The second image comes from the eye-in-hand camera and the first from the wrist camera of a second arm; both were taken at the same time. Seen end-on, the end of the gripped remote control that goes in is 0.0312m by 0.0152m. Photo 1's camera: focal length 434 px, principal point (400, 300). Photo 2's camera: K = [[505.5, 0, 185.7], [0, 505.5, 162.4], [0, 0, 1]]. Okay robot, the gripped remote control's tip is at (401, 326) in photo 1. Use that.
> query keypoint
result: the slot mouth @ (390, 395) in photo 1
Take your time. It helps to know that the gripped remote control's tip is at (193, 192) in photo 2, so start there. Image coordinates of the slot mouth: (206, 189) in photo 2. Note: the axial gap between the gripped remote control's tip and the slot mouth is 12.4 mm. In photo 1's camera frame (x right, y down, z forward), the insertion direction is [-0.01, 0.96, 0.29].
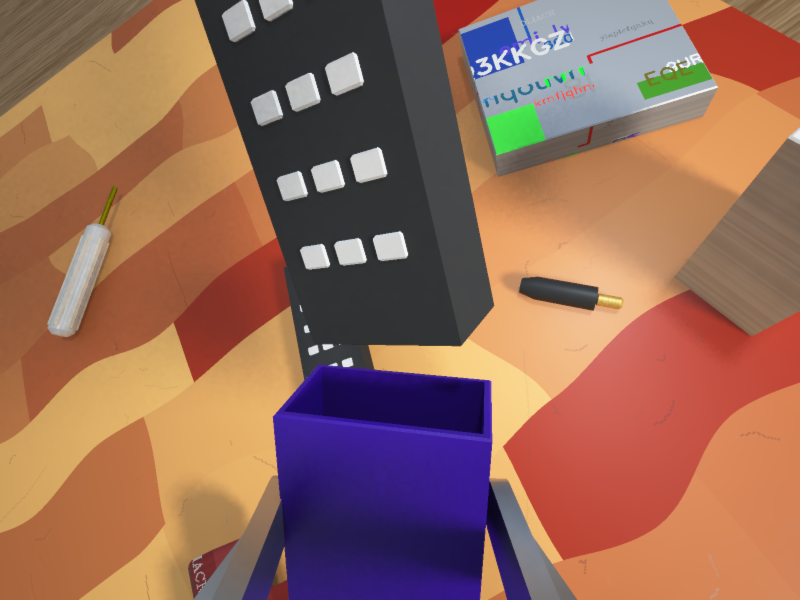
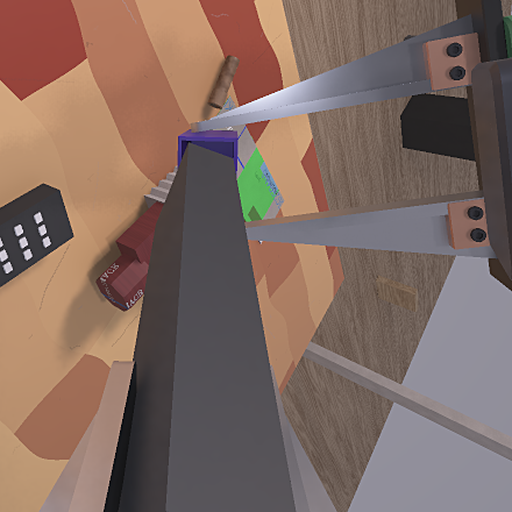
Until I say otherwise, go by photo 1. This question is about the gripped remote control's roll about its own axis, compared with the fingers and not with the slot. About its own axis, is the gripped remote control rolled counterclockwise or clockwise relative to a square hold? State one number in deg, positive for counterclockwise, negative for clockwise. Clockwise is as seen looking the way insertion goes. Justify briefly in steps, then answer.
Across its tip, its midline runs from (338, 327) to (479, 325)
Square in the fingers, that would run from (325, 339) to (485, 312)
So it's rolled about 20° clockwise
Answer: -20

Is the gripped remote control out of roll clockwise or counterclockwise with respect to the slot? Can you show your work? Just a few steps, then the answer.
Across its tip, its midline runs from (338, 327) to (479, 325)
Matched to the slot, that would run from (325, 339) to (485, 312)
So it's rolled about 20° clockwise
Answer: clockwise

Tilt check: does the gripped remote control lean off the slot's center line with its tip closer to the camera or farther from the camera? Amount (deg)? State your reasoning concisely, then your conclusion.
If it were straight, the gripped remote control would be seen about 70° from end-on
It's seen about 69° from end-on
Its back end leans 70 - 69 = 1° closer to the camera, so its tip points farther from the camera
Answer: 1° farther

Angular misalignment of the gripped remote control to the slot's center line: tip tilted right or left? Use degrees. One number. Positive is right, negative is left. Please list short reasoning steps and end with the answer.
Tip at (401, 326)
50 mm back along its center line: (319, 28)
If it were straight, that would be at (403, 19)
The difference has a component of 84.1 px left
At about 6.58 px/mm, that's 84.1 / 6.58 = 12.8 mm
Its back end leans asin(12.8 / 50) = 15° that way, so its tip points right
Answer: 15

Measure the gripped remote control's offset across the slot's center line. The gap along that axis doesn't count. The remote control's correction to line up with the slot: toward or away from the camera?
Toward

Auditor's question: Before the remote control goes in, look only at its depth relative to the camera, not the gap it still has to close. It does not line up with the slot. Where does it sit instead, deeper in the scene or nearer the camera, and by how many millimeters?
Deeper in the scene, 3.4 mm

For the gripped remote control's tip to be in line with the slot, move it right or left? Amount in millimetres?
1.9 mm left

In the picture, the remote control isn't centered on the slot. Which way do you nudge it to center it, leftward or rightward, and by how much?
Leftward, 1.9 mm
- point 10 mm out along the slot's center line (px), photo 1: (390, 345)
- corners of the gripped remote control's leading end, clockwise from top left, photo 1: (314, 344), (359, 312), (494, 307), (462, 347)
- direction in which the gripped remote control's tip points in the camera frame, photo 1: [0.25, 0.92, 0.30]
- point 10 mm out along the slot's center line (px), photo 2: (204, 194)
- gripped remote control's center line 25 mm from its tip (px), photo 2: (192, 228)
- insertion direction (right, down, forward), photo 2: [0.09, -0.12, 0.99]
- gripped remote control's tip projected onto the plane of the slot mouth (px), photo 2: (196, 185)
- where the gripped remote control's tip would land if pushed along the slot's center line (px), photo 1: (400, 387)

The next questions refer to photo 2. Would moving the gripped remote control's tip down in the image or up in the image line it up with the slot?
down

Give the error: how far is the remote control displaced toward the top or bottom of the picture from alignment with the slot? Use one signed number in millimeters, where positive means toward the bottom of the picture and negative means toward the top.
-1.3 mm
